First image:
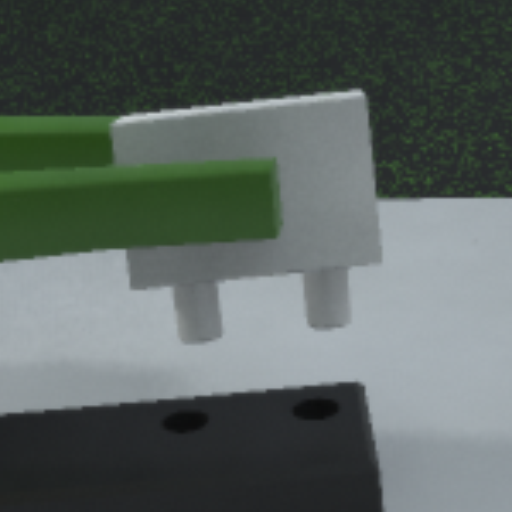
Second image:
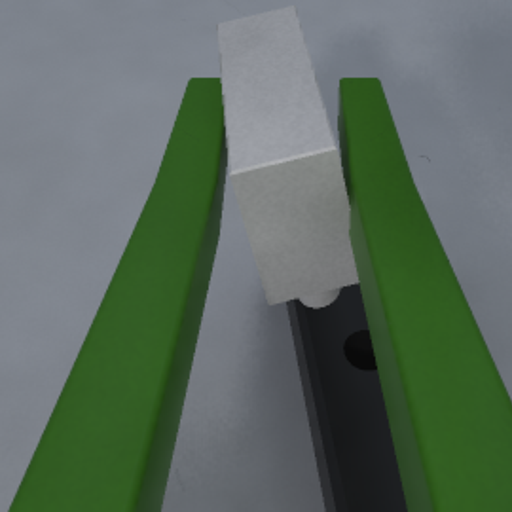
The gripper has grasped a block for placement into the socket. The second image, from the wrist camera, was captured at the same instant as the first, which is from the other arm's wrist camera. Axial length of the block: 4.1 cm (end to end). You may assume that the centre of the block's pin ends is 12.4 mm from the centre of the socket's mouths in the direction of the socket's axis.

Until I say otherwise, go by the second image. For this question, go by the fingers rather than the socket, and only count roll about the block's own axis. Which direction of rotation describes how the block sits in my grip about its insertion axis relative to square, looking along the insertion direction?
Counterclockwise
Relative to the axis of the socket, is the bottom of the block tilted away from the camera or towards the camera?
away
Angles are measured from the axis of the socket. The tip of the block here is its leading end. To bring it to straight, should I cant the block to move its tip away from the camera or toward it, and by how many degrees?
Tip toward the camera, 4°
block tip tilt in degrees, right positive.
11
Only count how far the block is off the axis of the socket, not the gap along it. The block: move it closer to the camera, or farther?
Closer
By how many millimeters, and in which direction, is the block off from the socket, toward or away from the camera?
2 mm away from the camera
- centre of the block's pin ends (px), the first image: (265, 331)
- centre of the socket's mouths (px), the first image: (250, 415)
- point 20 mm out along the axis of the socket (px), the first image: (238, 313)
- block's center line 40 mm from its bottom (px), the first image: (240, 111)
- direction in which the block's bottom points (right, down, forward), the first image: [0.09, 0.98, 0.18]
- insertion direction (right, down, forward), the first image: [0.05, 0.93, 0.37]
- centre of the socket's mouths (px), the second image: (351, 298)
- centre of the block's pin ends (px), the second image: (309, 241)
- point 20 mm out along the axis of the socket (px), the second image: (355, 222)
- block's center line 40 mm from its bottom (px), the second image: (268, 80)
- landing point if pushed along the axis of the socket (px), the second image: (308, 287)
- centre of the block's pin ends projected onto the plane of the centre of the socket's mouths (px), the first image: (272, 393)
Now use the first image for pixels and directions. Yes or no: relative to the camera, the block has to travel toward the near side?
Yes
